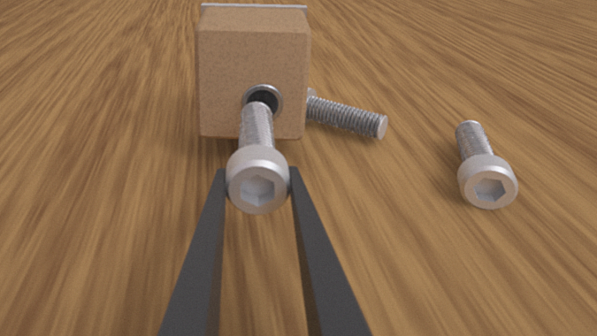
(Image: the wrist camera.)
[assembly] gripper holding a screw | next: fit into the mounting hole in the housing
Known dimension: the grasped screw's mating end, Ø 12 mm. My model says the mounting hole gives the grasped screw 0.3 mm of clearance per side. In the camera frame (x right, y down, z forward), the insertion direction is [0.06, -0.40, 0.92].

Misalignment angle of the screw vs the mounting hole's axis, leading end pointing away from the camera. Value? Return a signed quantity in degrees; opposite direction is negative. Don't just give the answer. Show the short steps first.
Leading end at (255, 115)
30 mm back along its center line: (256, 157)
If it were straight, that would be at (255, 156)
The difference has a component of 1.1 px away from the camera
At about 2.78 px/mm, that's 1.1 / 2.78 = 0.4 mm
Its tail end leans asin(0.4 / 30) = 1° that way, so its leading end points toward the camera
Answer: -1
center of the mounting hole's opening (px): (262, 104)
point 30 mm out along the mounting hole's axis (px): (262, 141)
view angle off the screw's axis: 26 deg
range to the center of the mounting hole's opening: 18.1 cm
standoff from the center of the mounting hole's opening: 8.8 mm
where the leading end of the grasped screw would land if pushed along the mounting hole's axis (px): (256, 106)
